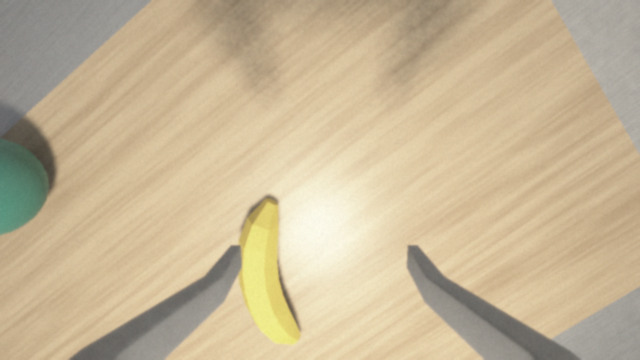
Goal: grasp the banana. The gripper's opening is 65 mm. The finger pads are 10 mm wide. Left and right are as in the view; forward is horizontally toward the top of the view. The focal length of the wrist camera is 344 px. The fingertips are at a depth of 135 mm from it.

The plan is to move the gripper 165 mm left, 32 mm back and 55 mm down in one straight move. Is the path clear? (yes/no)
yes

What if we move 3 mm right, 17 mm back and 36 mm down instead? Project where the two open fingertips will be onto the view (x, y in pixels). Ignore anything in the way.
[265, 256] and [393, 257]

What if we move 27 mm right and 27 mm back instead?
[310, 318] and [469, 319]

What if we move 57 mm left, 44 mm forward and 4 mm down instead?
[89, 142] and [259, 142]
